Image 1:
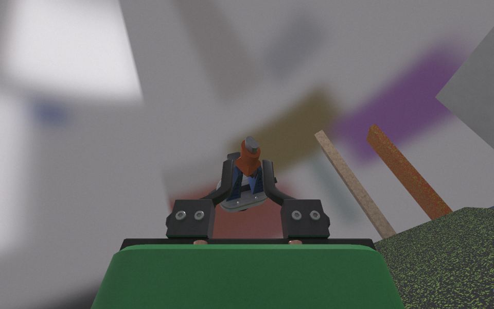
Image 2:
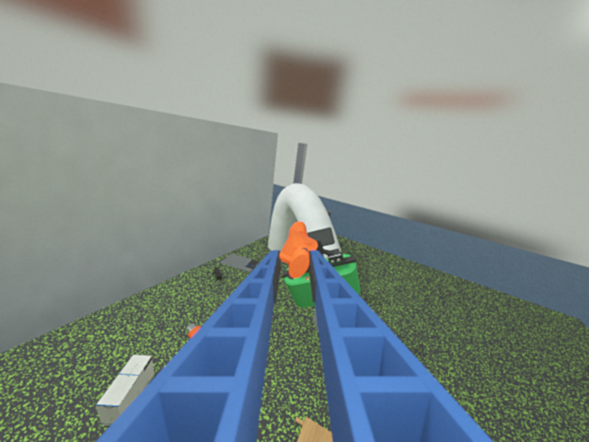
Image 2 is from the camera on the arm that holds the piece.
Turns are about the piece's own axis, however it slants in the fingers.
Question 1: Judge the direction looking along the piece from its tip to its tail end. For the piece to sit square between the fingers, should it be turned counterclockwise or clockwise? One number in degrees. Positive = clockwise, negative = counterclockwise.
+27
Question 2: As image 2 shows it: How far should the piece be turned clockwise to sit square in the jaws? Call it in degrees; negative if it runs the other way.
-27
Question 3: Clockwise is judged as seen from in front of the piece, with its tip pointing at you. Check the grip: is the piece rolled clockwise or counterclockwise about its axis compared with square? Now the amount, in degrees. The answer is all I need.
27° counterclockwise
